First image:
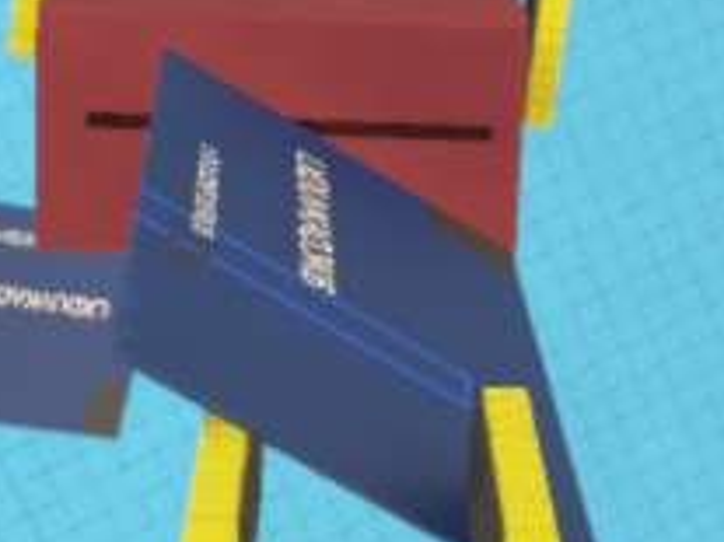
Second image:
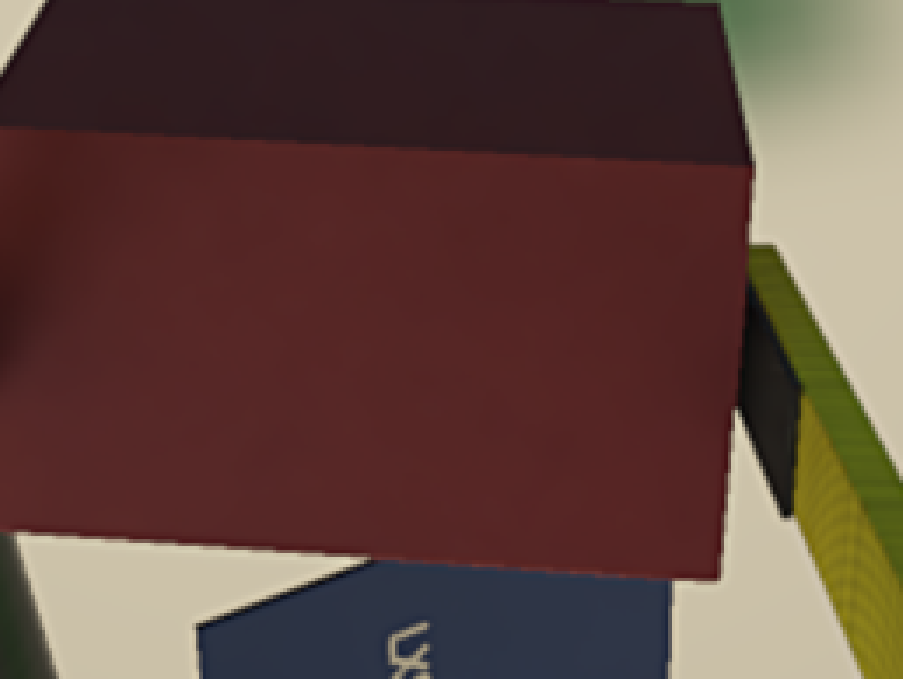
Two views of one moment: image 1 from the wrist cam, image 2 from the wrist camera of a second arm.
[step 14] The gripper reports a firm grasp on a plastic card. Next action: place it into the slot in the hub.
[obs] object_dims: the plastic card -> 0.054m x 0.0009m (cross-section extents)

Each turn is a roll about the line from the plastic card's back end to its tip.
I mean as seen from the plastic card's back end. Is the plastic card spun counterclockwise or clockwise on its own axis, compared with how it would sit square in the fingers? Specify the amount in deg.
31° clockwise

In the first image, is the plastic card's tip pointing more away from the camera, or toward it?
away

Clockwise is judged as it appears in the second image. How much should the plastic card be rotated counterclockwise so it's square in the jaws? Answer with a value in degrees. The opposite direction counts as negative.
-31
